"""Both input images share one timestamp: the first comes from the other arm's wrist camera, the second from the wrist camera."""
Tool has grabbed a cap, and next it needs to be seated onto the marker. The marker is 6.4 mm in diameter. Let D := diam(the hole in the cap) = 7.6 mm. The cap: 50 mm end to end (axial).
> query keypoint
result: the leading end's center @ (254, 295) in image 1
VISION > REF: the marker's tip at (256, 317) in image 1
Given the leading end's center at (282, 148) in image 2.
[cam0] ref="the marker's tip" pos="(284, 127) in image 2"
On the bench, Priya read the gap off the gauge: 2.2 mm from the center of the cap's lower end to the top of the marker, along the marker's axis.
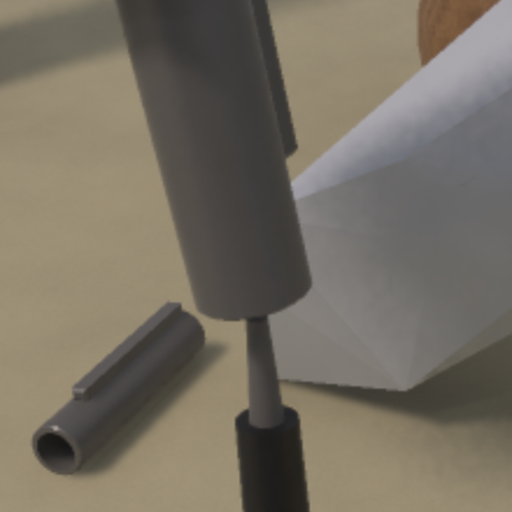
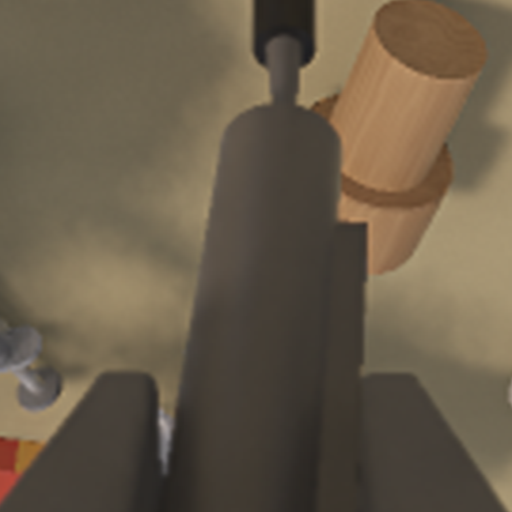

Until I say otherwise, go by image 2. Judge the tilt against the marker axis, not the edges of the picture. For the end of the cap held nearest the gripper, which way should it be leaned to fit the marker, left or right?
right
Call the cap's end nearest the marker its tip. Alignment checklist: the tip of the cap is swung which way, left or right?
right
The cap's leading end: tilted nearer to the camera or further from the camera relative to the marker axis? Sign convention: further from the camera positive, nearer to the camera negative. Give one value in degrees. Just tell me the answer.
6
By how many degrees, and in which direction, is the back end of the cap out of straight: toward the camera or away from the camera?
6°, toward the camera
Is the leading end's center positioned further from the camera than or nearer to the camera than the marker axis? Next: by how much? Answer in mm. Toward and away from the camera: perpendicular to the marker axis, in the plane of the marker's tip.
0 mm
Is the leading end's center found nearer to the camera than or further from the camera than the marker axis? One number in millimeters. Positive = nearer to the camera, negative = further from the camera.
0
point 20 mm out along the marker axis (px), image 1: (233, 88)
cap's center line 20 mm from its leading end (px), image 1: (198, 64)
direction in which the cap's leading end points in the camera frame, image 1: [0.16, 0.84, 0.51]
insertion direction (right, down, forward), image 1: [0.03, 0.85, 0.52]
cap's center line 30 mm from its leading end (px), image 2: (249, 432)
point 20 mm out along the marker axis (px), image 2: (285, 317)
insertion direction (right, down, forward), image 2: [-0.01, -0.58, 0.81]
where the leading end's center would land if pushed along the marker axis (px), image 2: (281, 129)
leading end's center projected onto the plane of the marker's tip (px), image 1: (256, 319)
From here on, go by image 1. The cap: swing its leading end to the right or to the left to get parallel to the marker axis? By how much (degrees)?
left, 7 degrees
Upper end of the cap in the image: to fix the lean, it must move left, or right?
right
